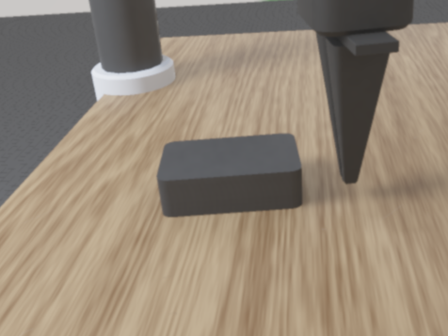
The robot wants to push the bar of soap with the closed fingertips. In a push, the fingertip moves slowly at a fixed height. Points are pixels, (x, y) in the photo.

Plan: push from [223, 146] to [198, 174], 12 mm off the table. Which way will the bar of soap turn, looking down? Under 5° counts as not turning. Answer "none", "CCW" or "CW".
CCW
